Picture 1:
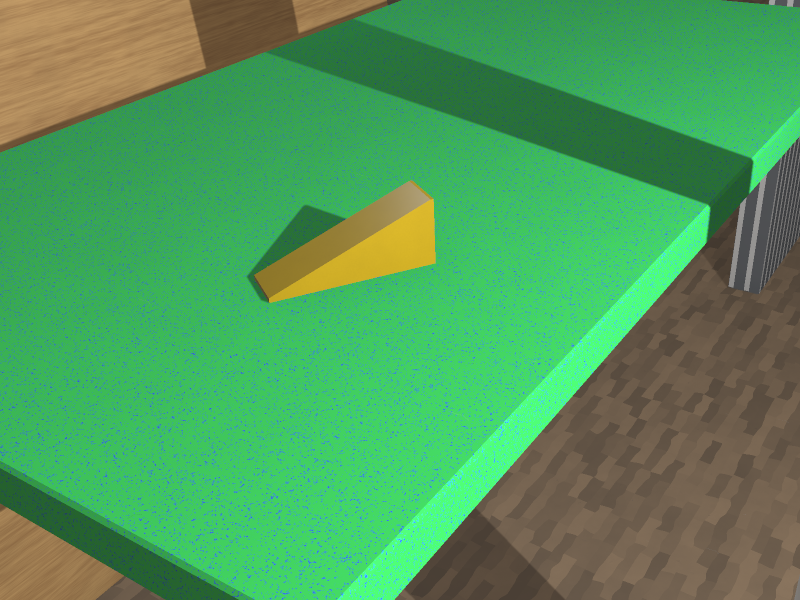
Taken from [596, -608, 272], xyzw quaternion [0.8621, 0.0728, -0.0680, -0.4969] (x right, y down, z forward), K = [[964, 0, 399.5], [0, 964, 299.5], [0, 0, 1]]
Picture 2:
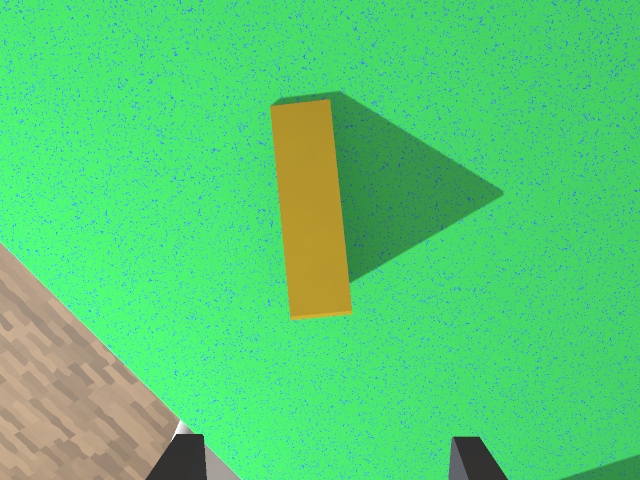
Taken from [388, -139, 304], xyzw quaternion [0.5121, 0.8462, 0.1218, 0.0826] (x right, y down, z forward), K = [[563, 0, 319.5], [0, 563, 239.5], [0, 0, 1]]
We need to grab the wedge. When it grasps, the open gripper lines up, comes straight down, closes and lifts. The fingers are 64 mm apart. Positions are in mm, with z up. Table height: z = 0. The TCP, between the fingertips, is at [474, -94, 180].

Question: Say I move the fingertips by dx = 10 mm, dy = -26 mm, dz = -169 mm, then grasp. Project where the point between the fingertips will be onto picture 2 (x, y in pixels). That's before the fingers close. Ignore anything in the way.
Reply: [276, 249]

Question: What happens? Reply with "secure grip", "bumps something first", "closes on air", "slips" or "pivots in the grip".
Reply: bumps something first
